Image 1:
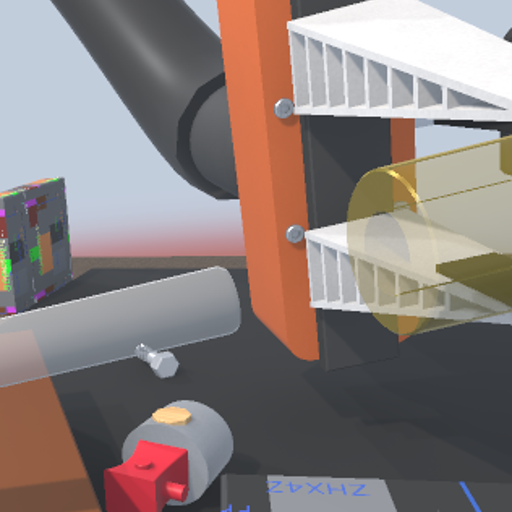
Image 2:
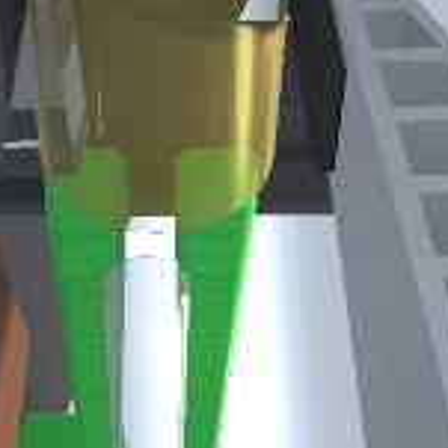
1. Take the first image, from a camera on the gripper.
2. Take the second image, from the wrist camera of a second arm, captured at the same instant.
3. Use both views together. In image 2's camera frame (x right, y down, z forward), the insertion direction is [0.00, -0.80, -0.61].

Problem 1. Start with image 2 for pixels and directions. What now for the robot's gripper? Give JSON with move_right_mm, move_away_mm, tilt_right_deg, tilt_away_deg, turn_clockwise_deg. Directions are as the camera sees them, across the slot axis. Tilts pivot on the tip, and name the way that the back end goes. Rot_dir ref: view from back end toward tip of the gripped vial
{"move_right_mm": 1.5, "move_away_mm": 0.4, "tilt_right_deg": 0, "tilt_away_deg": 0, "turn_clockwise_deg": 0}
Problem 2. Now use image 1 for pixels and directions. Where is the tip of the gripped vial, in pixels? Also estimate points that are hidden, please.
[229, 298]
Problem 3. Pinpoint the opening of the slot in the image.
[386, 254]
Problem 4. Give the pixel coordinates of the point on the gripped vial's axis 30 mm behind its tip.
[54, 340]
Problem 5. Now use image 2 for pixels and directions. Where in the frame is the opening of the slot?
[157, 148]
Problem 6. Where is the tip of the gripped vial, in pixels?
[146, 284]
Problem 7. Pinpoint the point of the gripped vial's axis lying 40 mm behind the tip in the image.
[148, 434]
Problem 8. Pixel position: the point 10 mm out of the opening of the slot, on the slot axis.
[157, 204]
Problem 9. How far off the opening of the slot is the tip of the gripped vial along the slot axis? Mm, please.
25.8 mm
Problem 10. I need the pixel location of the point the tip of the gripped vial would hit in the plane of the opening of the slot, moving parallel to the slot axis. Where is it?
[144, 150]
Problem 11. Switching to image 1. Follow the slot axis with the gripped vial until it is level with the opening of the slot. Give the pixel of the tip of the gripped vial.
[385, 262]
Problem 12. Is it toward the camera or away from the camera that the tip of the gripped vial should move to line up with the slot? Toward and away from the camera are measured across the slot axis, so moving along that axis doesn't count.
toward
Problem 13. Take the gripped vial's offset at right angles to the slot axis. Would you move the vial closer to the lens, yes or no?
Yes
